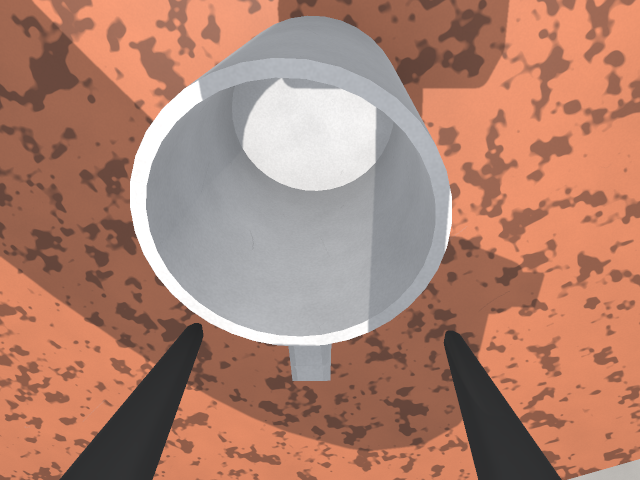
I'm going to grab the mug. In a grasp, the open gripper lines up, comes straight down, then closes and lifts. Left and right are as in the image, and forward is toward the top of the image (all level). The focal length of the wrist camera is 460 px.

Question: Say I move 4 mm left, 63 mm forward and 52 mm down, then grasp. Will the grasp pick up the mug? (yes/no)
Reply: no
